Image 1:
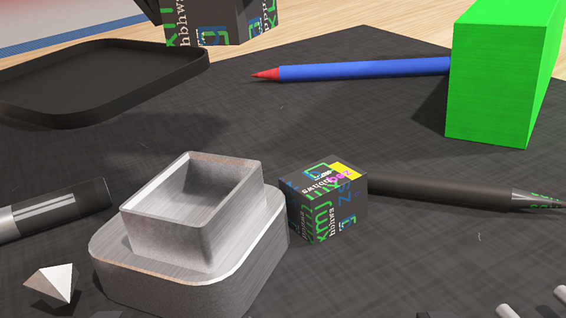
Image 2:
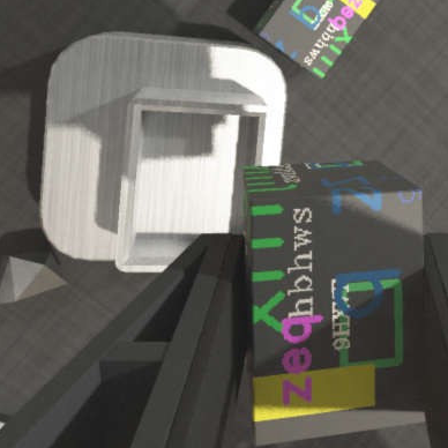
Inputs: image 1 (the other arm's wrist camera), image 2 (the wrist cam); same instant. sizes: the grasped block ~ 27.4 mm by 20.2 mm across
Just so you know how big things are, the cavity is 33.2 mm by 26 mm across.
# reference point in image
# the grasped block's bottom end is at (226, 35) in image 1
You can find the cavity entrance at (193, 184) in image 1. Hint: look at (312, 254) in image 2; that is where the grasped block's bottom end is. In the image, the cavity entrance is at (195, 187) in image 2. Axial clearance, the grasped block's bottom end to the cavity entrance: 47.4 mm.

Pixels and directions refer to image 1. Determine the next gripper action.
Swing the grasped block's tail end 5 deg to the near side, pivoting on its leading end. Turn it 6 deg clockwise, as seen from its tail end. Move the grasped block 17 mm left and 6 mm to the far side. Then slide it straight in.
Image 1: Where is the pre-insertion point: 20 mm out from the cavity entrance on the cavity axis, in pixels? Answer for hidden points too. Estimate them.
(181, 128)
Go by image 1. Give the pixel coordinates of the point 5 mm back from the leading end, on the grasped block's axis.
(223, 16)
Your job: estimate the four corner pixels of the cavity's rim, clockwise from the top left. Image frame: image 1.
(128, 205), (189, 154), (252, 164), (199, 221)
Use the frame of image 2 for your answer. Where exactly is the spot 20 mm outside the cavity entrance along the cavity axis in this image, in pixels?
(193, 220)
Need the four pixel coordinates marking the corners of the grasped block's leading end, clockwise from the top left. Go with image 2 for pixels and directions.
(243, 166), (376, 159), (378, 339), (245, 354)
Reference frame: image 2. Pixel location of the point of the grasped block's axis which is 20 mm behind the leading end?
(339, 312)
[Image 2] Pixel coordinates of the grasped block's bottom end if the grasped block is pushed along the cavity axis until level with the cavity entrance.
(275, 167)
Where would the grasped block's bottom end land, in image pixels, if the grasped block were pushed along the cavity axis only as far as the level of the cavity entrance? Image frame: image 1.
(248, 183)
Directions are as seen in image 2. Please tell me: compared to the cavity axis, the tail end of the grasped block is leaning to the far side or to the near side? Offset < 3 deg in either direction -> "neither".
near side
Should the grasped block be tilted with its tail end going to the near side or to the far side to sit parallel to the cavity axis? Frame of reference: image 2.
far side
